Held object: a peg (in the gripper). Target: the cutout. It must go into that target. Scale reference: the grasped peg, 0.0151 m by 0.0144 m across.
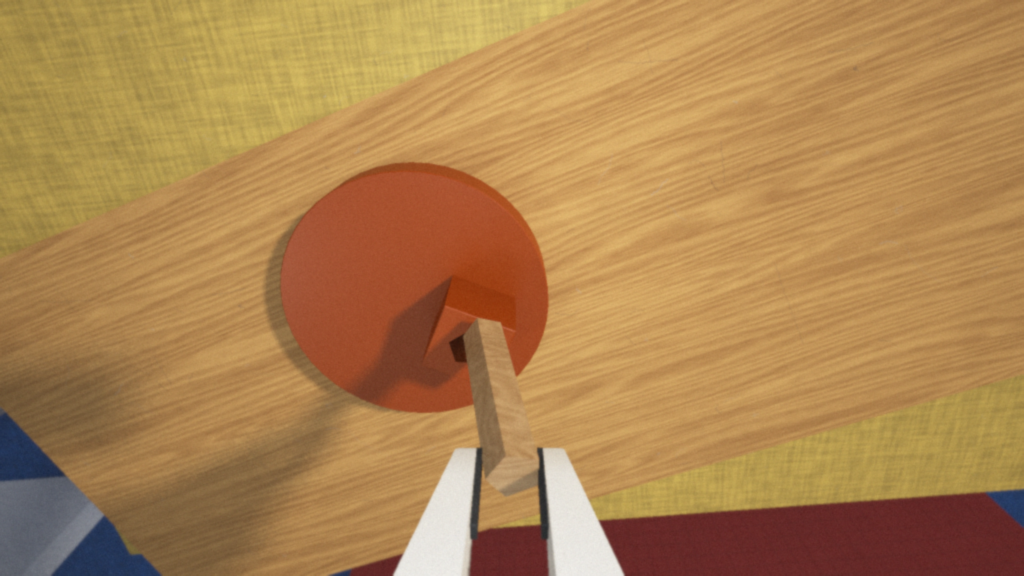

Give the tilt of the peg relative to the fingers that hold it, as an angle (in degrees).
10

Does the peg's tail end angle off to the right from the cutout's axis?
yes

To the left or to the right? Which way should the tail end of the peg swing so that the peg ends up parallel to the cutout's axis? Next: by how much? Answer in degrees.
10 degrees left

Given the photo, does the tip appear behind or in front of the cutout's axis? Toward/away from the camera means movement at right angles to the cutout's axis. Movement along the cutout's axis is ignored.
in front

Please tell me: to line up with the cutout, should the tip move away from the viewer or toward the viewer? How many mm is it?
11.4 mm away

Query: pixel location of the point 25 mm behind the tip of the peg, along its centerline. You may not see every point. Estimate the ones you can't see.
(492, 373)

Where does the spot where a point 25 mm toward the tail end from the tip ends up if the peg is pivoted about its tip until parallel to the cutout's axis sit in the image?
(480, 370)

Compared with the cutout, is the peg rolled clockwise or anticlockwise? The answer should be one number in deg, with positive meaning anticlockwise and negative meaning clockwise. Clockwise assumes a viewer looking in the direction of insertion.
22

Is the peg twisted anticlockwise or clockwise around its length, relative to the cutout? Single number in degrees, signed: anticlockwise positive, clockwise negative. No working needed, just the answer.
22

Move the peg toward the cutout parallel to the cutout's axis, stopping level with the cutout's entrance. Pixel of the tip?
(484, 325)

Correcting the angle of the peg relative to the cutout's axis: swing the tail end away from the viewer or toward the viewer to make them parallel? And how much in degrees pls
2 degrees toward

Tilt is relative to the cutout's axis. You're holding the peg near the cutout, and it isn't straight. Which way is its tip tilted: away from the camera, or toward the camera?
toward

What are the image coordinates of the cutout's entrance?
(467, 348)

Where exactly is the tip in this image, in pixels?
(484, 334)

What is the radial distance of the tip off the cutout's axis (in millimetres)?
12.7
